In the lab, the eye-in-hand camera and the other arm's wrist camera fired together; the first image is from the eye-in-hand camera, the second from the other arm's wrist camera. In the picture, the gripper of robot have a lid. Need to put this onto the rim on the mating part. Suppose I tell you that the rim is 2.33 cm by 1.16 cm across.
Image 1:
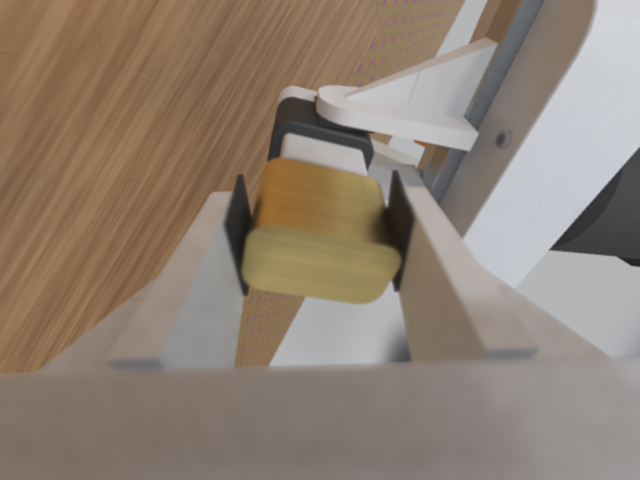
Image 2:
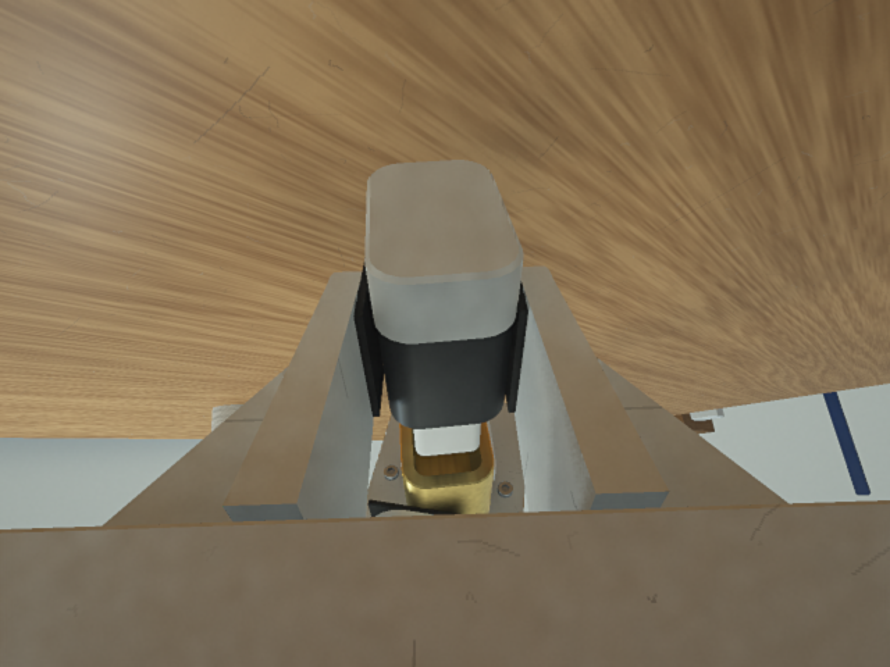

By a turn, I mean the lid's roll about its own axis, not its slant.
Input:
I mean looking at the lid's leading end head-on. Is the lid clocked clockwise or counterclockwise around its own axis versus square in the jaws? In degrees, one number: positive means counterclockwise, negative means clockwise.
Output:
16
